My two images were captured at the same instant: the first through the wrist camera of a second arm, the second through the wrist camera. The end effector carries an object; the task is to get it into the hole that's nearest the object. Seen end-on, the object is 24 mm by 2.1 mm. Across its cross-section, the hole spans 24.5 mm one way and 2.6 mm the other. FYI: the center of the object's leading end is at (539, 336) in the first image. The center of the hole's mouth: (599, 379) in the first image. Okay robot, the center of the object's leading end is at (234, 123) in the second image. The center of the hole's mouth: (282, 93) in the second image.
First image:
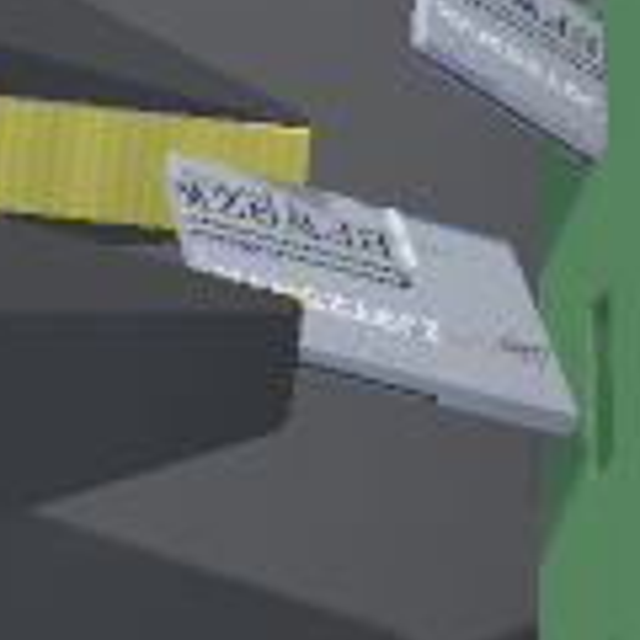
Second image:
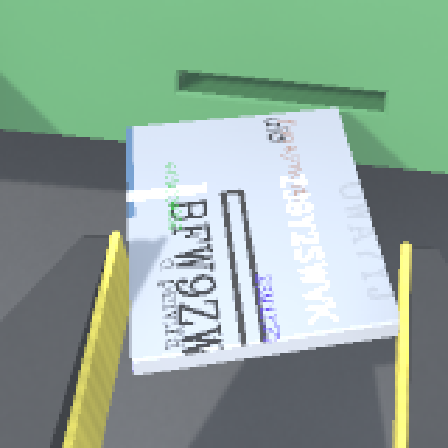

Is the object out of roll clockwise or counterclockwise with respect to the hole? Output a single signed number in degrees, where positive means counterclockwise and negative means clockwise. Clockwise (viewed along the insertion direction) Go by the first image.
4
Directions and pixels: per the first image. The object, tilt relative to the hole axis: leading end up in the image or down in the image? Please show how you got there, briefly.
Leading end at (539, 336)
30 mm back along its center line: (210, 250)
If it were straight, that would be at (236, 151)
The difference has a component of 97.8 px down in the image
At about 12.67 px/mm, that's 97.8 / 12.67 = 7.7 mm
Its tail end leans asin(7.7 / 30) = 15° that way, so its leading end points up in the image
Final answer: up
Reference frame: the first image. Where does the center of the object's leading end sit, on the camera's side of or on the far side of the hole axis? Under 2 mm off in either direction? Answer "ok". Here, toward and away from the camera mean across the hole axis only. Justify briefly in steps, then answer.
The first image: leading end at (539, 336), hole at (599, 379)
The second image: leading end at (234, 123), hole at (282, 93)
Let g be the gap along the axis, d the offset away from the first image's camera, and s the offset downward in the first image
s ≈ -0.4 mm
In the first image it looks 6.0 mm out along the axis: 0.94 g + 0.33 d = 6.0
In the second image it looks -4.7 mm across the axis (right is positive): -0.82 d + 0.57 s = -4.7
Solving: g = 4.5 mm, d = 5.5 mm
Final answer: far side
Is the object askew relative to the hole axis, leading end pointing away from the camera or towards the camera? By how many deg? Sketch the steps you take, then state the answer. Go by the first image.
If it were straight, the object would be seen about 72° from end-on
It's seen about 64° from end-on
Its tail end leans 72 - 64 = 8° towards the camera, so its leading end points away from the camera
Final answer: away, 8°
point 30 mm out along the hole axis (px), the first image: (293, 192)
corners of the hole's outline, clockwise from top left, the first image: (606, 285), (611, 457), (591, 479), (588, 307)
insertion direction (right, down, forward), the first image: [0.82, 0.54, 0.19]
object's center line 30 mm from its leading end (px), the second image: (267, 330)
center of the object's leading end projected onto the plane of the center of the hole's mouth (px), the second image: (239, 105)
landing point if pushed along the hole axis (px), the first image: (583, 363)
